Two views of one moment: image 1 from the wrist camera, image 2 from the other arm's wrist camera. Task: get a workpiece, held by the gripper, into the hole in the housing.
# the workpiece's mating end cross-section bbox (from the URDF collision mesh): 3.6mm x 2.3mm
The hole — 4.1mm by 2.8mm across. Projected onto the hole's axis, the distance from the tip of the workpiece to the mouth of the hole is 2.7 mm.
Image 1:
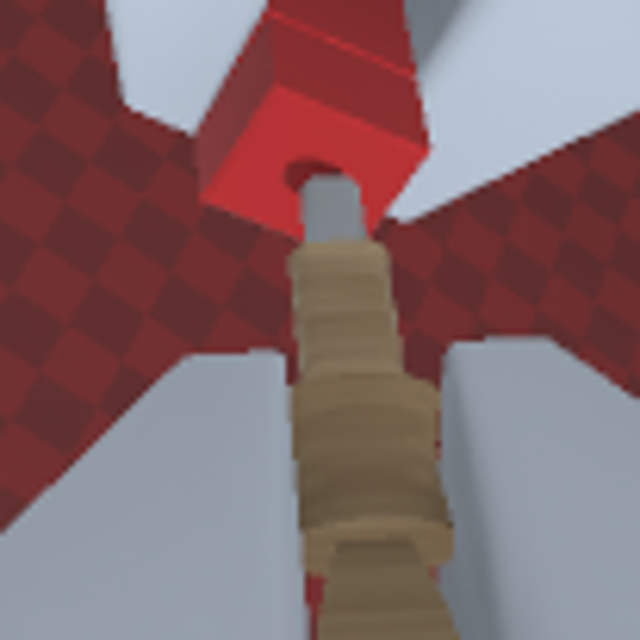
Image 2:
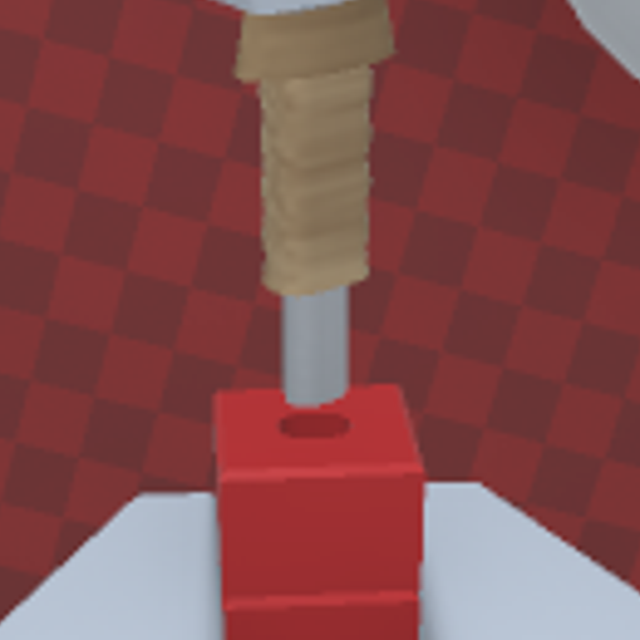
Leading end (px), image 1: (329, 191)
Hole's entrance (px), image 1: (314, 179)
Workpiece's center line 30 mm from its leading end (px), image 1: (376, 574)
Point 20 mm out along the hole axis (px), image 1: (341, 407)
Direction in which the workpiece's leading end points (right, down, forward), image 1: [-0.05, -0.61, 0.79]
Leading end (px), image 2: (315, 394)
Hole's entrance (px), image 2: (314, 425)
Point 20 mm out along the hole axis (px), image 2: (314, 70)
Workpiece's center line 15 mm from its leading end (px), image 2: (315, 124)
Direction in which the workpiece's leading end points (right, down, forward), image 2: [0.02, 0.88, 0.47]
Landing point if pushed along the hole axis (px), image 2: (315, 437)
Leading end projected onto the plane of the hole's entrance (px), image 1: (326, 164)

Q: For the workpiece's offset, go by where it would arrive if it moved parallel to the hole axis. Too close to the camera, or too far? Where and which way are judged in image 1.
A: Too close.

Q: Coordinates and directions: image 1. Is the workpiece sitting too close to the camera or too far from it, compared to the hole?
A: Too close

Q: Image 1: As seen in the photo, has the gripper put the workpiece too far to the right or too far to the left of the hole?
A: It has put it too far to the right.

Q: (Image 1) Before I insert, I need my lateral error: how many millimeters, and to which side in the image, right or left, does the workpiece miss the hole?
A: 0.8 mm, right

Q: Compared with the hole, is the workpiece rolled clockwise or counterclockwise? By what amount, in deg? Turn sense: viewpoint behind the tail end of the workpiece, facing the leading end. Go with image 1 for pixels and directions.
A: Counterclockwise, 30°

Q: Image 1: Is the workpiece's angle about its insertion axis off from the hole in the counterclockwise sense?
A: Yes.
